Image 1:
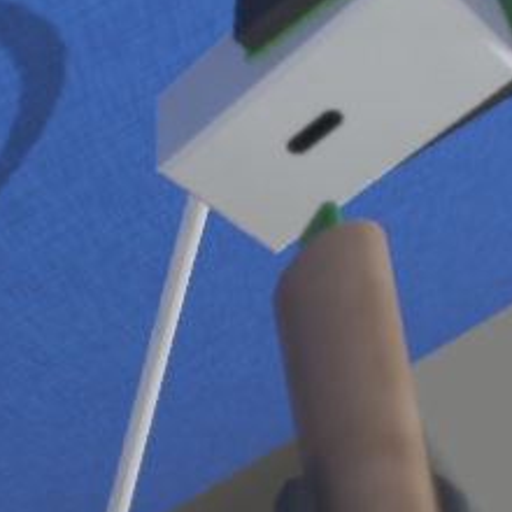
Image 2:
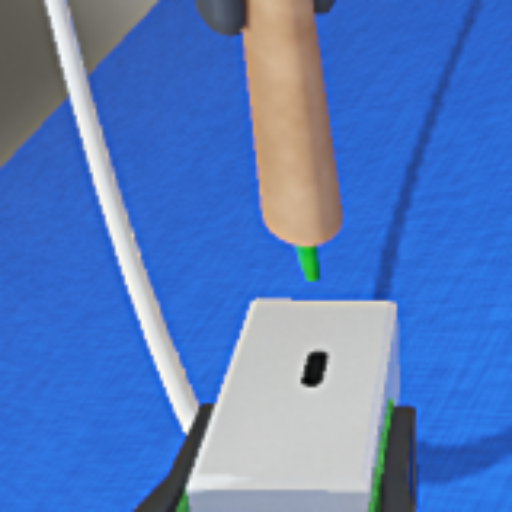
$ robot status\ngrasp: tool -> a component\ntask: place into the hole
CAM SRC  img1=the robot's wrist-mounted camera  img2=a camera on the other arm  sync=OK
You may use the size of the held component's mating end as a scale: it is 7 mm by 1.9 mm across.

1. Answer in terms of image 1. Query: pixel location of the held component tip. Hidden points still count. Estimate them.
x=317, y=222

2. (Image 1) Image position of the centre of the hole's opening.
x=314, y=132

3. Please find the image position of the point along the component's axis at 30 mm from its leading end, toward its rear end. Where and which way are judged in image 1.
x=362, y=467

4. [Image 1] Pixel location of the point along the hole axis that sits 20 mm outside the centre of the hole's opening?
x=334, y=254

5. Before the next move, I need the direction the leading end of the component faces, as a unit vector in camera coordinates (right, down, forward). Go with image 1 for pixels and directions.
[-0.07, -0.70, 0.71]

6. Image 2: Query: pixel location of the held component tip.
x=309, y=268

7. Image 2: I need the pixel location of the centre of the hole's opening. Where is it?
x=315, y=368

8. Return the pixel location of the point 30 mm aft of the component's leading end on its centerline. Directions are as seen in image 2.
x=280, y=35

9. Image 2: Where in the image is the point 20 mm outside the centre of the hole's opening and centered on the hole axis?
x=303, y=232

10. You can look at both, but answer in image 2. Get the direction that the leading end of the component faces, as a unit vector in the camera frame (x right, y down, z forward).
[0.02, 0.86, 0.51]

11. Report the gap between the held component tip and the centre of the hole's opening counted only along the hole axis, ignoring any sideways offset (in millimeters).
14.1 mm

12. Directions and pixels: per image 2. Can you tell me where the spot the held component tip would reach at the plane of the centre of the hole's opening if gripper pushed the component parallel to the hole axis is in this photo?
x=316, y=361

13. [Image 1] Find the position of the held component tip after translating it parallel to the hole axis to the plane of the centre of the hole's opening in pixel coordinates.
x=304, y=140

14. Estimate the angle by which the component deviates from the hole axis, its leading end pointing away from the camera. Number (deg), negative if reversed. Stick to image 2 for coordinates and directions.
0

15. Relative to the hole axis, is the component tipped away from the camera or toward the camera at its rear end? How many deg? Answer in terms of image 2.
0°

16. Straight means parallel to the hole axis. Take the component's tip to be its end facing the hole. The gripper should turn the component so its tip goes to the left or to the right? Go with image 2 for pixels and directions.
So the tip goes to the left.

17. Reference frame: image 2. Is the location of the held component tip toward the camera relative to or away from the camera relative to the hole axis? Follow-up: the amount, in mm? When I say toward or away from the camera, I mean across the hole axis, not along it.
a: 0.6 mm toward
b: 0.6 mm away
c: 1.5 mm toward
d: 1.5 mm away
d

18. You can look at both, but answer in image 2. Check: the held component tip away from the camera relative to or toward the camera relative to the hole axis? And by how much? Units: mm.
Away, 1.5 mm

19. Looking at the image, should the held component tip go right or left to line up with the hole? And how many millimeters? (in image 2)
Left, 0.3 mm

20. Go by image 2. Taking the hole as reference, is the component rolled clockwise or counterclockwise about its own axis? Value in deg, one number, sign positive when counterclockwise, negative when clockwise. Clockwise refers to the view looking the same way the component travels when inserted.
20

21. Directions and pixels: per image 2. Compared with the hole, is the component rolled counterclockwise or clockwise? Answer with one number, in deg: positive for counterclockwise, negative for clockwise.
20

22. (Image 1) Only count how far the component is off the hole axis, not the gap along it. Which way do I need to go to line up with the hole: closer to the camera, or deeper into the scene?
Closer to the camera.

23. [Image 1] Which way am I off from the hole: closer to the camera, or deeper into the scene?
Deeper into the scene.
